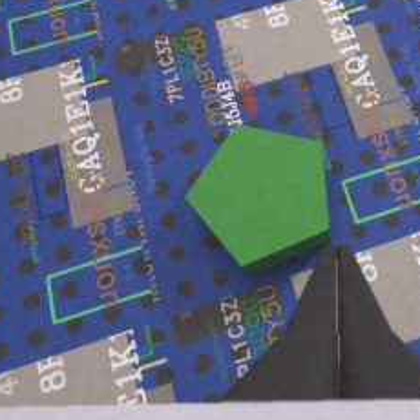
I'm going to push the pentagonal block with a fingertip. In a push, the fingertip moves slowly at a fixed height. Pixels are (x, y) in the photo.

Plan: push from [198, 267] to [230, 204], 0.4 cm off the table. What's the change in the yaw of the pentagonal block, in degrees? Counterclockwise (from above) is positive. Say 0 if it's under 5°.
-20
